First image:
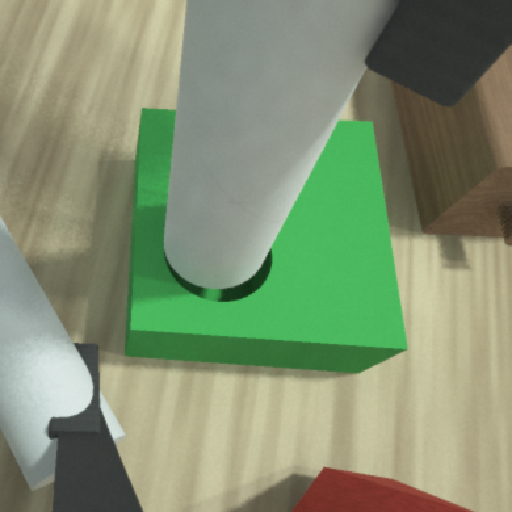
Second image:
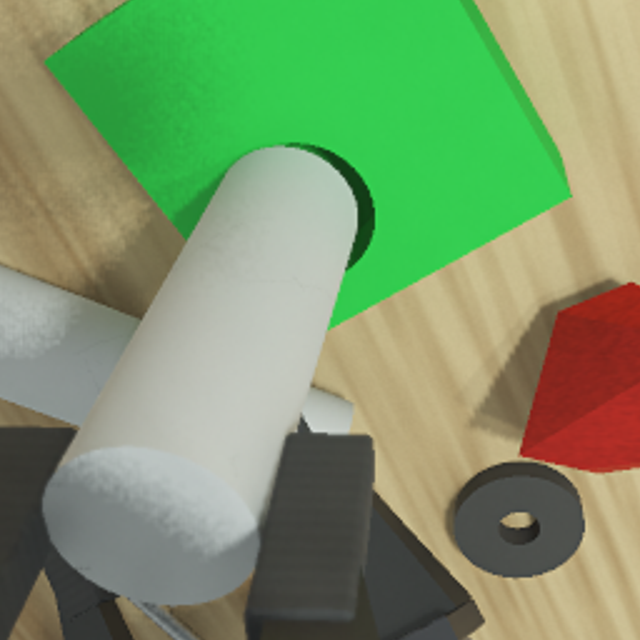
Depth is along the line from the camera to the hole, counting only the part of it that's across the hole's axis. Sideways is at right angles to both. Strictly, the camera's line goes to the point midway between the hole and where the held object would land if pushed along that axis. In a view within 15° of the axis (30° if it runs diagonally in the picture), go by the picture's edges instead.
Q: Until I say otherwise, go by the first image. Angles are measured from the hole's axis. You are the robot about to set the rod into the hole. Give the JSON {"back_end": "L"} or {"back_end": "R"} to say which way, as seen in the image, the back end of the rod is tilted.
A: {"back_end": "L"}

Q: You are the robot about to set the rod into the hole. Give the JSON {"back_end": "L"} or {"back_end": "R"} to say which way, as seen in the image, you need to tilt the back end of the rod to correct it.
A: {"back_end": "R"}

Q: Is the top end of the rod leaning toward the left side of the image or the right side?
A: Left side

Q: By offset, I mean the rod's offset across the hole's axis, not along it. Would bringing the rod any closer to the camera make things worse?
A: No

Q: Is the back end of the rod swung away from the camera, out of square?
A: No

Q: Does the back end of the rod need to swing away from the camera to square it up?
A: Yes

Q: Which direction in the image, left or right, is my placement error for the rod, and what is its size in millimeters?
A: Left, 2 mm

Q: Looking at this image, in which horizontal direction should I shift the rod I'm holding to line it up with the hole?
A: To the right.
